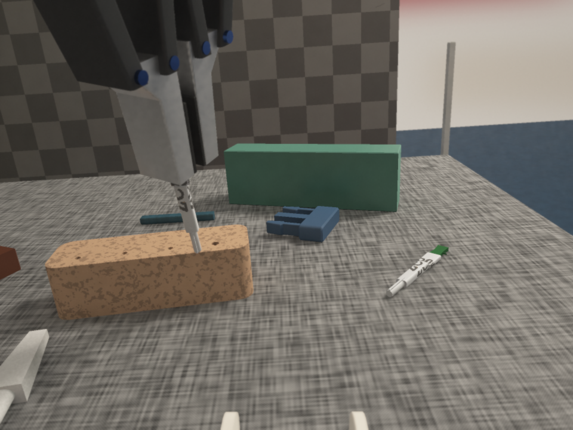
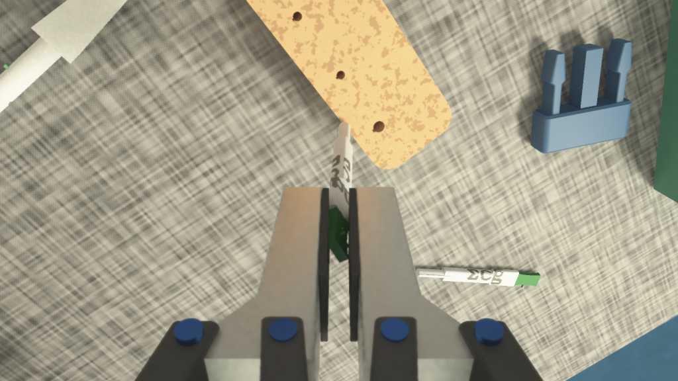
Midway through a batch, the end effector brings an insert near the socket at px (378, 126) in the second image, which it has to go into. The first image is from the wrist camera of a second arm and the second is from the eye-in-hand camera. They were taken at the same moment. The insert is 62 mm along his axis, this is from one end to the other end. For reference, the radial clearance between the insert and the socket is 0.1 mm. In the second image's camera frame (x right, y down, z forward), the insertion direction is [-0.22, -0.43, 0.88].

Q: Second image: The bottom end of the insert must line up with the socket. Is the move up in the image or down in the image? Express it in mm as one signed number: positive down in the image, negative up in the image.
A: 1.3
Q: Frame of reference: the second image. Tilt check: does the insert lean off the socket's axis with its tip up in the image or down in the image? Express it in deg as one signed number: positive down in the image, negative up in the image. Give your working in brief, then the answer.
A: Tip at [344, 126]
50 mm back along its center line: [339, 219]
If it were straight, that would be at [393, 197]
The difference has a component of 19.9 px down in the image
At about 3.8 px/mm, that's 19.9 / 3.8 = 5.2 mm
Its back end leans asin(5.2 / 50) = 6° that way, so its tip points up in the image
So: -6
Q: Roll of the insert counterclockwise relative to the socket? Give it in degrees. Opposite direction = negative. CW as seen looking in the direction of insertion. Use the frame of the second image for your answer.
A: -7
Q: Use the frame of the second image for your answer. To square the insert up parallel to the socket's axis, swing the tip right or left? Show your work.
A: Tip at [344, 126]
50 mm back along its center line: [339, 219]
If it were straight, that would be at [393, 197]
The difference has a component of 52.3 px left
At about 4.19 px/mm, that's 52.3 / 4.19 = 12.5 mm
Its back end leans asin(12.5 / 50) = 14° that way, so its tip points right
So: left
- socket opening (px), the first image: [215, 243]
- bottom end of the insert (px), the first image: [197, 250]
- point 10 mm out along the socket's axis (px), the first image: [212, 224]
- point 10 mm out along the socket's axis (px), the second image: [388, 137]
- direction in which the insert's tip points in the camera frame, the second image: [0.03, -0.53, 0.85]
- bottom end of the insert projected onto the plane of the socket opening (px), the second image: [343, 125]
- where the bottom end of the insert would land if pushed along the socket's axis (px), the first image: [198, 252]
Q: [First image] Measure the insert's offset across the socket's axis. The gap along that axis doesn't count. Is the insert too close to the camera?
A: Yes.
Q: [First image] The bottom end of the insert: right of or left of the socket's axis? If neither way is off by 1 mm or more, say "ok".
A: left
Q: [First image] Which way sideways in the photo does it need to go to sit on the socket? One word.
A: right
